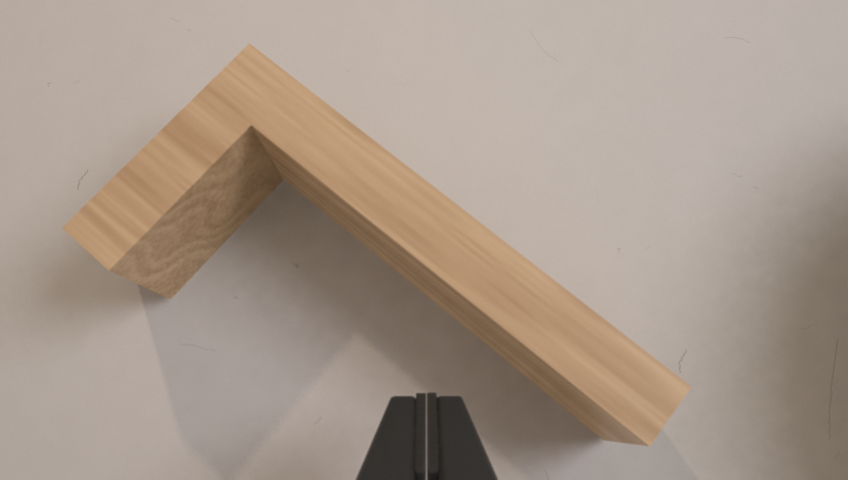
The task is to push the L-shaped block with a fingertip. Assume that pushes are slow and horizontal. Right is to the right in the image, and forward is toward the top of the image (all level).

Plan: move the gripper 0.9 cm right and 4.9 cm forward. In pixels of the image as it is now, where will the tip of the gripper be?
(467, 193)

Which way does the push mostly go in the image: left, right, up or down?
up

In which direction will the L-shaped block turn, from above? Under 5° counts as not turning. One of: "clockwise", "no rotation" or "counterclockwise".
counterclockwise

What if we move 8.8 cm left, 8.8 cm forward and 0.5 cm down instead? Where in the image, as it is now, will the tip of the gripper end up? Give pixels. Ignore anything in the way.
(76, 53)
